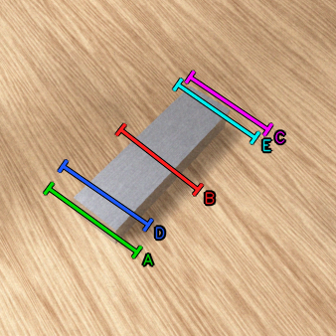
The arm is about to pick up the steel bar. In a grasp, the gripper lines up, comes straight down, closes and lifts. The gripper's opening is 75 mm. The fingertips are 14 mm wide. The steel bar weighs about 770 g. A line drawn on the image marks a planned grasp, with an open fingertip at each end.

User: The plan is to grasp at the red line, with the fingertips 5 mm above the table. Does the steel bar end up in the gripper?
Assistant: Yes
